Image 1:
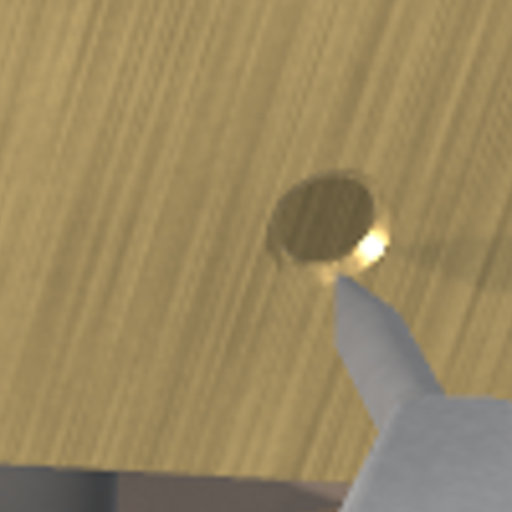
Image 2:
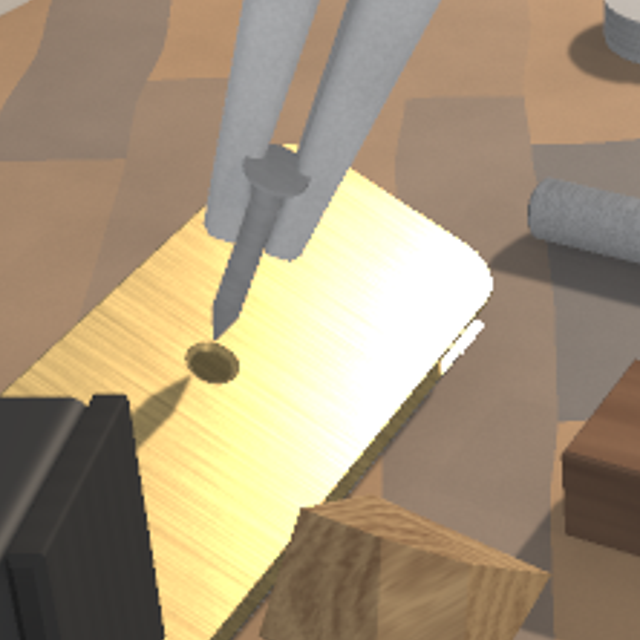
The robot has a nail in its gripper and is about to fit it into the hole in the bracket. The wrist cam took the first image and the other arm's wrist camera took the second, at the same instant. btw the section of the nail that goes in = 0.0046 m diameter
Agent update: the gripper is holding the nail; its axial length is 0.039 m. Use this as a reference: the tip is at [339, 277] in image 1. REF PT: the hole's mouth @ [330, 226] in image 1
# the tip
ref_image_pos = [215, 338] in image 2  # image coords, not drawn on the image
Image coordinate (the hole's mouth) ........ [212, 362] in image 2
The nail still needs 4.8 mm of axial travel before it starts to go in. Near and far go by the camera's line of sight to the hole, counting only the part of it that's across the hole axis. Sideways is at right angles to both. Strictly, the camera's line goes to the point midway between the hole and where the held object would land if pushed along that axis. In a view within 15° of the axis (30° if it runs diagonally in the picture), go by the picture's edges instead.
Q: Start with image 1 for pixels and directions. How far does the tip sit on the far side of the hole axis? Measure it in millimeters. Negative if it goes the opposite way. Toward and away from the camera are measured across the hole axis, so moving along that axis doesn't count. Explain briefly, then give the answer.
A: Image 1: tip at [339, 277], hole at [330, 226]
Image 2: tip at [215, 338], hole at [212, 362]
Let g be the gap along the axis, d the offset away from image 1's camera, and s the offset to the right in image 1
s ≈ -1.1 mm
In image 1 it looks 3.2 mm out along the axis: 0.57 g + 0.82 d = 3.2
In image 2 it looks 3.8 mm out along the axis: 0.67 g - 0.31 d - 0.67 s = 3.8
Solving: g = 4.8 mm, d = 0.5 mm
Answer: 0.5
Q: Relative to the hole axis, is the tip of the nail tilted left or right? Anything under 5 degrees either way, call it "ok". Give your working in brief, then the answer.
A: Tip at [339, 277]
10 mm back along its center line: [384, 361]
If it were straight, that would be at [384, 360]
The difference has a component of 0.1 px left
At about 16.3 px/mm, that's 0.1 / 16.3 = 0.0 mm
Its back end leans asin(0.0 / 10) = 0° that way
Answer: ok
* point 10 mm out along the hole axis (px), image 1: [373, 304]
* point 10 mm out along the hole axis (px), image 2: [227, 323]
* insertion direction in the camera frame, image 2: [-0.40, 0.59, 0.70]
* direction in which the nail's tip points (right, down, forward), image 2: [-0.39, 0.59, 0.71]
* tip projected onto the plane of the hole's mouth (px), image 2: [208, 357]
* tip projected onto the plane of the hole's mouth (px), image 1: [319, 240]
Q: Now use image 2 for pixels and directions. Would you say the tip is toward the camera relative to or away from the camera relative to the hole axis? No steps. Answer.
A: away
